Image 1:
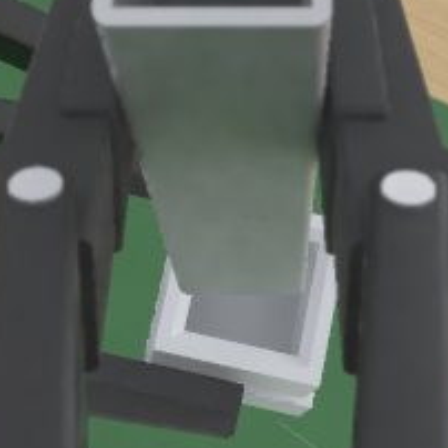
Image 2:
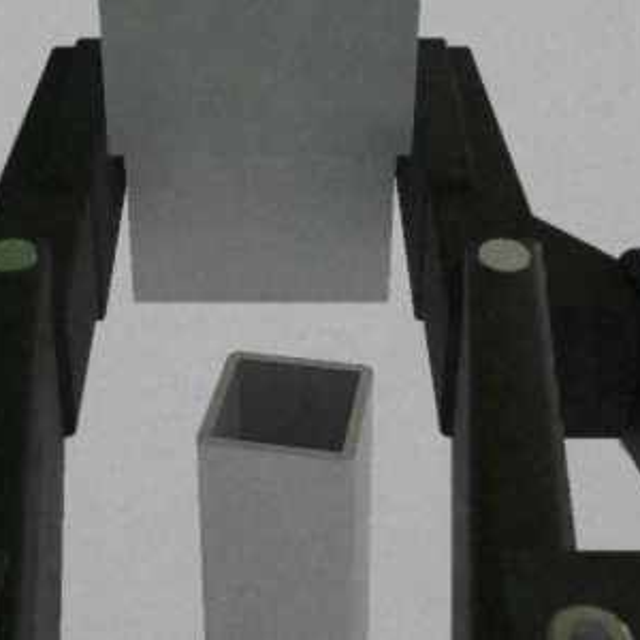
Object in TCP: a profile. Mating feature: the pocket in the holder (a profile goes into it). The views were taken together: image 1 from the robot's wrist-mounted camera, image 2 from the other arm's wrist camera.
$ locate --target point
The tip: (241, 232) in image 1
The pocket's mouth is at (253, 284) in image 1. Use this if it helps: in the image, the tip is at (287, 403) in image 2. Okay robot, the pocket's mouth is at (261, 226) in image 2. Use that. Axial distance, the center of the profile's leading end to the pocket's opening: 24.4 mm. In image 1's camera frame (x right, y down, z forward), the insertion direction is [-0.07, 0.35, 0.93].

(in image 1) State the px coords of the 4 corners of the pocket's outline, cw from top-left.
(209, 215), (321, 240), (299, 355), (184, 329)

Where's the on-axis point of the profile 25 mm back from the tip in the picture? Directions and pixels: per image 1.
(238, 191)

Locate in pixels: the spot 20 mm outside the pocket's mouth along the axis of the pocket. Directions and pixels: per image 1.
(264, 263)

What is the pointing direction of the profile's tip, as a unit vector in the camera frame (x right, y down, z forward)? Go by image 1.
[0.03, 0.39, 0.92]

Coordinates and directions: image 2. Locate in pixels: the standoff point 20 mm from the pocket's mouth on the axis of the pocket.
(262, 351)

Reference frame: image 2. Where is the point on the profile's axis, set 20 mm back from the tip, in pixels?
(289, 525)

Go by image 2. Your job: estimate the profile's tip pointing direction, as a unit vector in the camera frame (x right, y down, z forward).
[-0.01, -0.92, -0.38]

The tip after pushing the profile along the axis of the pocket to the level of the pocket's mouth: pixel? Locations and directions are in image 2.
(288, 250)

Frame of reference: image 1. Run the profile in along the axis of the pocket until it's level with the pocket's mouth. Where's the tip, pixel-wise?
(230, 259)

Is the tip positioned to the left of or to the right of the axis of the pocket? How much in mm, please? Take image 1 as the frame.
4.0 mm left

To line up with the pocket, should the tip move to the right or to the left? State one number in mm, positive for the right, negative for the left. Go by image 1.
4.0

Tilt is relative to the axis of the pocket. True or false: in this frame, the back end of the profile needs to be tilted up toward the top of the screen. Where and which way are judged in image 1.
False

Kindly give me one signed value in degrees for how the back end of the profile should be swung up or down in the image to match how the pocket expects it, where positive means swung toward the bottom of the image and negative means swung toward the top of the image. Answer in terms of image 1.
+2°

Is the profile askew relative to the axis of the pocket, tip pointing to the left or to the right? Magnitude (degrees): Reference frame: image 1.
6 degrees right

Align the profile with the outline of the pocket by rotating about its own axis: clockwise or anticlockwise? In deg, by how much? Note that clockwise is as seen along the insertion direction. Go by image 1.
11 degrees clockwise

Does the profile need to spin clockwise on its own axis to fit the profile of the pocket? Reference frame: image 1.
yes

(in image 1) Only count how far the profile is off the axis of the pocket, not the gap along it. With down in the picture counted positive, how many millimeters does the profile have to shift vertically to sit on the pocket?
4.2 mm

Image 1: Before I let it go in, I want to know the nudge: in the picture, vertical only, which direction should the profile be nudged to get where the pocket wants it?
Down
